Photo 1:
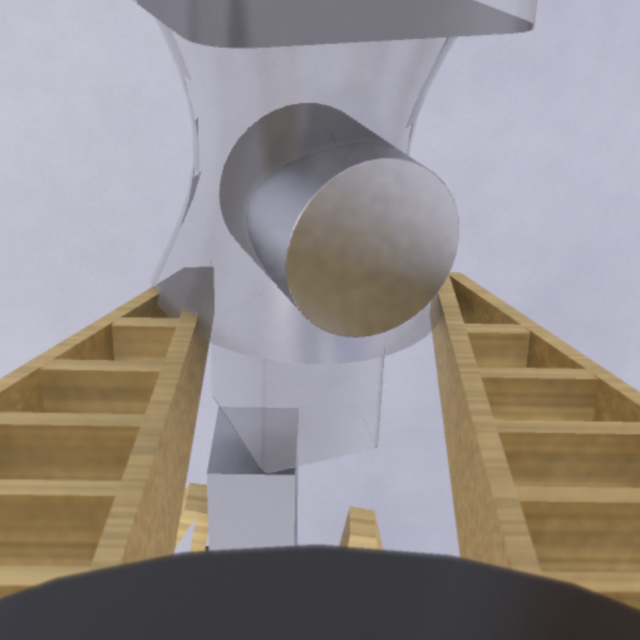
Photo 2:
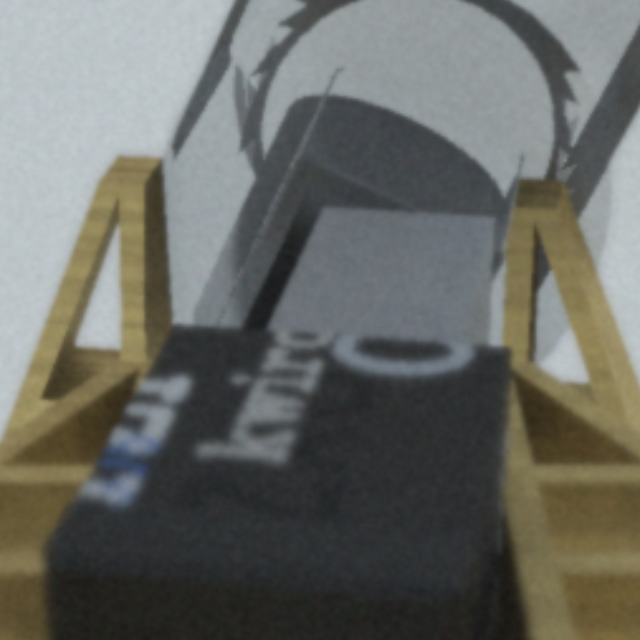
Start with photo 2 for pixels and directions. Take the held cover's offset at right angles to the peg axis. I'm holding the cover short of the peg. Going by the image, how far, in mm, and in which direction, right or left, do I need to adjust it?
4.1 mm, right

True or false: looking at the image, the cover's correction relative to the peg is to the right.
True

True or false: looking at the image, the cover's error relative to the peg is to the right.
False

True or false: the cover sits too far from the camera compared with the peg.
True

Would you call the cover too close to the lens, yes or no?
No
